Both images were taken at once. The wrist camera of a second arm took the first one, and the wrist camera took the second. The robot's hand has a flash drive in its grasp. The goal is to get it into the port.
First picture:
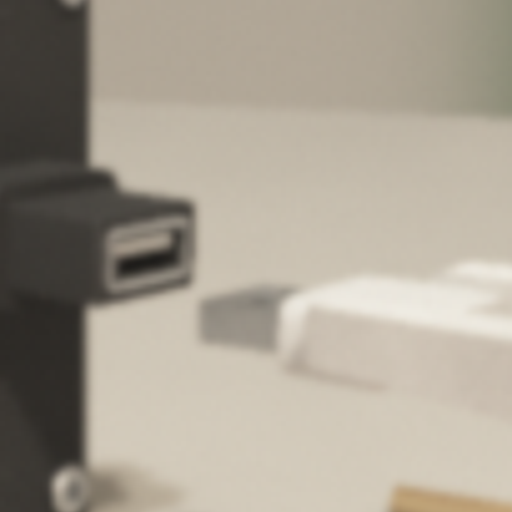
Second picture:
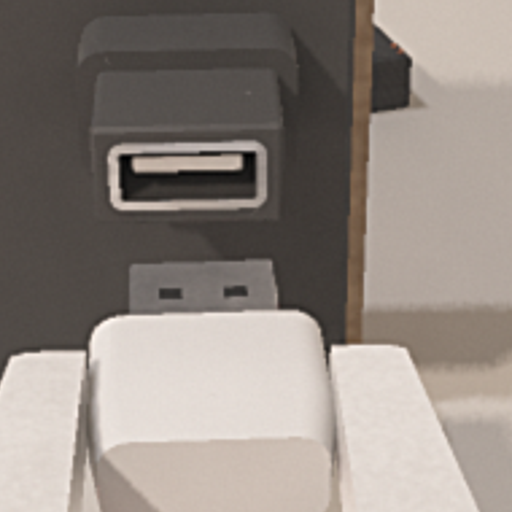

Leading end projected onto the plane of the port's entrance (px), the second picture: x=200, y=226
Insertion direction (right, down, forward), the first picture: [-0.77, -0.26, 0.59]
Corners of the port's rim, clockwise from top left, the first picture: x=112, y=238, x=184, y=223, x=183, y=268, x=111, y=284
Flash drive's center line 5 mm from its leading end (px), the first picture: x=269, y=318
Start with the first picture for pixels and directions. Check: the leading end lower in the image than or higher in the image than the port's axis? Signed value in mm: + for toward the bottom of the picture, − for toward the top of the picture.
5
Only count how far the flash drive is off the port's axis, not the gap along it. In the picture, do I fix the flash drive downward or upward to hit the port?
Fix it upward in the picture.
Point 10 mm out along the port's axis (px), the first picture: x=221, y=265
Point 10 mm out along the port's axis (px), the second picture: x=188, y=228
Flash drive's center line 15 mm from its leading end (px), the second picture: x=207, y=375
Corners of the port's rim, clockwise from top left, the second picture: x=117, y=153, x=257, y=149, x=257, y=199, x=119, y=202
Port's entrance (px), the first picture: x=148, y=253
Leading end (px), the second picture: x=201, y=284
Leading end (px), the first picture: x=231, y=312
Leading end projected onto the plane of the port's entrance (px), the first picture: x=153, y=298
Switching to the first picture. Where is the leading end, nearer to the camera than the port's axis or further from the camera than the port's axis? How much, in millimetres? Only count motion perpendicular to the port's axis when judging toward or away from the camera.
2 mm further
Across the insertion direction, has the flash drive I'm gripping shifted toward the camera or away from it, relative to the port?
It has shifted away from the camera.
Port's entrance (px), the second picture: x=188, y=176
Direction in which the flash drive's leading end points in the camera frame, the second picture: [-0.02, -0.50, 0.86]
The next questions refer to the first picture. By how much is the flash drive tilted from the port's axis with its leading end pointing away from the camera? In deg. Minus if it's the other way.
-1
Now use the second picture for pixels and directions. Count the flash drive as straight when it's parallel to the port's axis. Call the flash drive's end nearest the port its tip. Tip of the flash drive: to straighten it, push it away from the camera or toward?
Toward
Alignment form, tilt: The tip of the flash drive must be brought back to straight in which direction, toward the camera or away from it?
The tip must be brought back 2° toward the camera.
